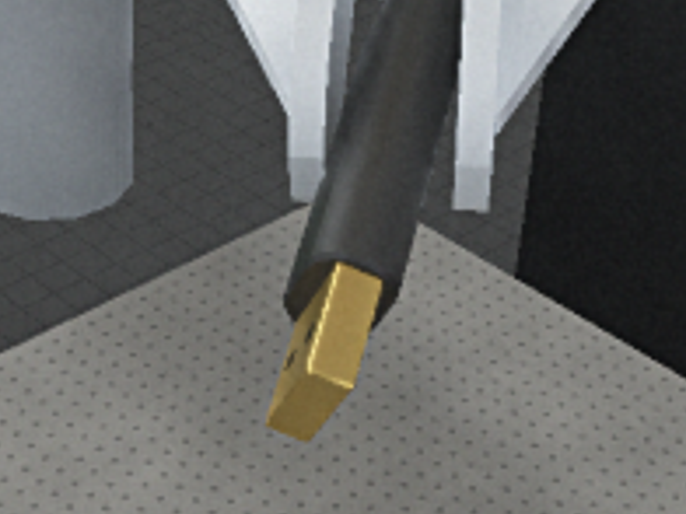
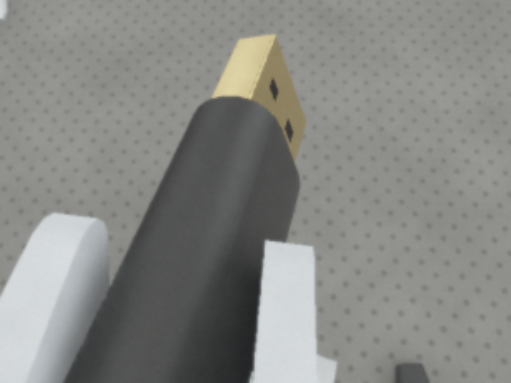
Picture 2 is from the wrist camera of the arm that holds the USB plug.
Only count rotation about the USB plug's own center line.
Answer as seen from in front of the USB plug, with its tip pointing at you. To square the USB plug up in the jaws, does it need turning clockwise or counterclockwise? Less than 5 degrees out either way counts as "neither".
counterclockwise
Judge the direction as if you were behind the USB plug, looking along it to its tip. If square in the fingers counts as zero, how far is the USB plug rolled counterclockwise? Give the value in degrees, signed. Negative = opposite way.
+22
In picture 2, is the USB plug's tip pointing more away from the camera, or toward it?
away
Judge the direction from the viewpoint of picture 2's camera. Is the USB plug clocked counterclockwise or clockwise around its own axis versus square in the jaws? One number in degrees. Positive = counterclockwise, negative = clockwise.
+22
